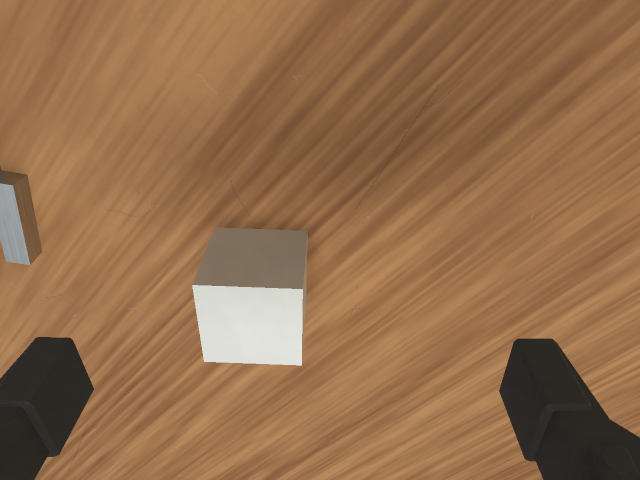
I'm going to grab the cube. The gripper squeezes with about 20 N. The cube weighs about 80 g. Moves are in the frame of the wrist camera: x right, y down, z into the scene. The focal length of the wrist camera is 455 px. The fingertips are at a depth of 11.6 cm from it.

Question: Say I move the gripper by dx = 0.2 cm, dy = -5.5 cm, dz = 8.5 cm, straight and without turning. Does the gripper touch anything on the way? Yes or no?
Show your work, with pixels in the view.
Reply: Path of the gripper's tip: [292, 365] to [308, 187]
Height above the table: 10.8 cm to 0.7 cm
Nothing is in the way.
Answer: No
